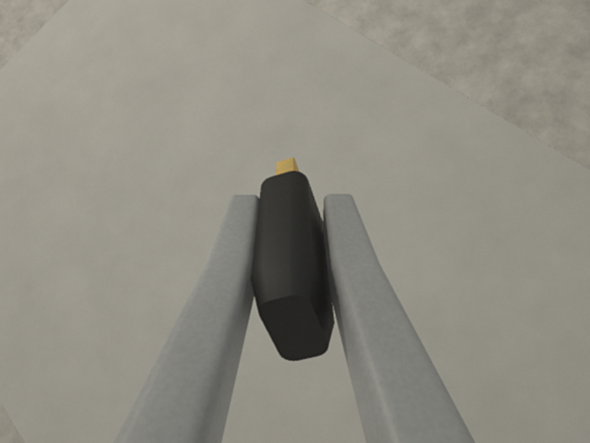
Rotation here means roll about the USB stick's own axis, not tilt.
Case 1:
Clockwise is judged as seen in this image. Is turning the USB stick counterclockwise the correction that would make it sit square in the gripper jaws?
No

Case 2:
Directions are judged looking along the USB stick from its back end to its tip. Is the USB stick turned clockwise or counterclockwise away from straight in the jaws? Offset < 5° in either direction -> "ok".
Counterclockwise

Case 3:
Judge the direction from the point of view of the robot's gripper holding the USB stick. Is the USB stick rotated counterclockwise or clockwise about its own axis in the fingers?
Counterclockwise
